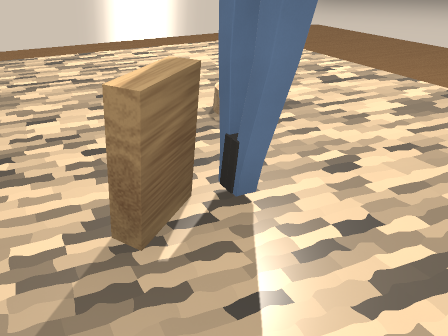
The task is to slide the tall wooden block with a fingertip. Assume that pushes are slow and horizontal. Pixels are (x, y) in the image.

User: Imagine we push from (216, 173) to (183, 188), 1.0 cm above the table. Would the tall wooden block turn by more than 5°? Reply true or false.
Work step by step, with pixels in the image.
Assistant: In the image, it goes mostly left.
The center of mass is at (155, 150). Projected to the push's height, it's at (154, 201).
The push's line passes through the center of mass.
Pushing left, through the center of mass, slides it with almost no turn.
Answer: false
